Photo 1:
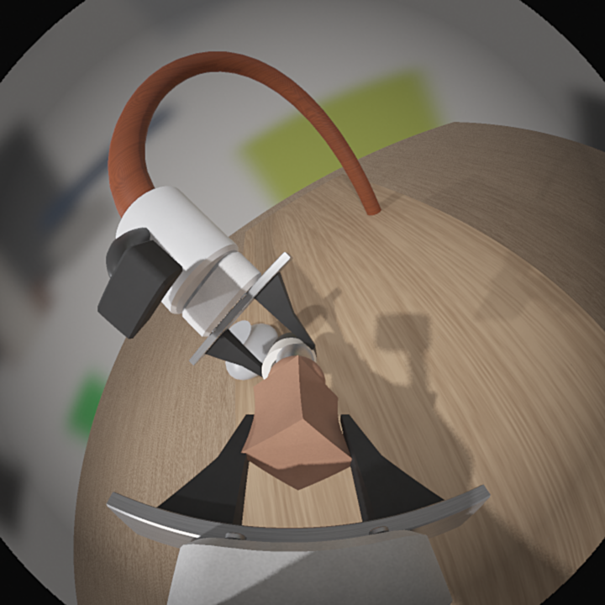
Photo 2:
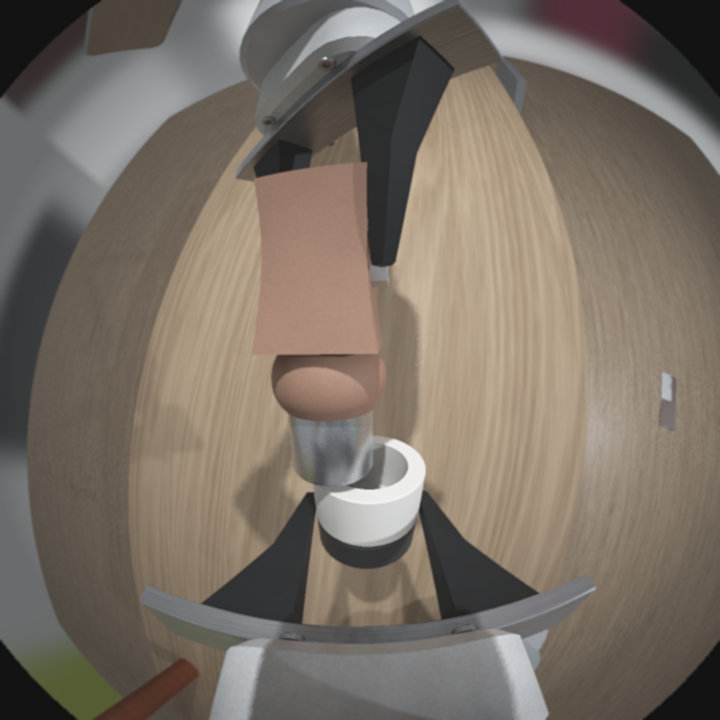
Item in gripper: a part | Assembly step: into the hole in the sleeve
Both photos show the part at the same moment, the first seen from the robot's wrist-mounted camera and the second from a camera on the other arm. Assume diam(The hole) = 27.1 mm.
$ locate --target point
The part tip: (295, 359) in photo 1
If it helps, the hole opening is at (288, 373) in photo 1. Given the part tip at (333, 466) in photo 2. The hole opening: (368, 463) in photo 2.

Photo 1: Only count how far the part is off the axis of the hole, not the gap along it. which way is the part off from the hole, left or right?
right
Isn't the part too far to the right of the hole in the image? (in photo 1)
Yes
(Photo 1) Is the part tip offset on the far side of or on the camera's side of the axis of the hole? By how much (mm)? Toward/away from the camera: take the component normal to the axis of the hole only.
Camera's side, 12.4 mm
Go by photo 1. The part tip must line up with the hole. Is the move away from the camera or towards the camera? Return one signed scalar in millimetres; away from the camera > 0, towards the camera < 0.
+12.4
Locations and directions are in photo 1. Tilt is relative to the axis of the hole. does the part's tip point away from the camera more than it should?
no
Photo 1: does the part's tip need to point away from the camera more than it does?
yes
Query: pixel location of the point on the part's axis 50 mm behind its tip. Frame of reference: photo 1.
(297, 407)
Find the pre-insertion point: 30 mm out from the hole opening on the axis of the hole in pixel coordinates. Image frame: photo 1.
(283, 396)
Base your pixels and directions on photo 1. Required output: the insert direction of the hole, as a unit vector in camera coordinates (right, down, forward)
[0.06, -0.20, 0.98]
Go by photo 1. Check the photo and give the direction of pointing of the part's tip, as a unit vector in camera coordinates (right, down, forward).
[-0.05, -0.28, 0.96]
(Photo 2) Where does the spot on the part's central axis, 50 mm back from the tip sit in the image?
(326, 304)
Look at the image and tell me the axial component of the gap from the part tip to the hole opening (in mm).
2.6 mm
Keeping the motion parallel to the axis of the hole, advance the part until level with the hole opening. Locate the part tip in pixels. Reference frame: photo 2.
(333, 472)
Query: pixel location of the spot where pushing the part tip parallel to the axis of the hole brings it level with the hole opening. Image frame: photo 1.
(295, 358)
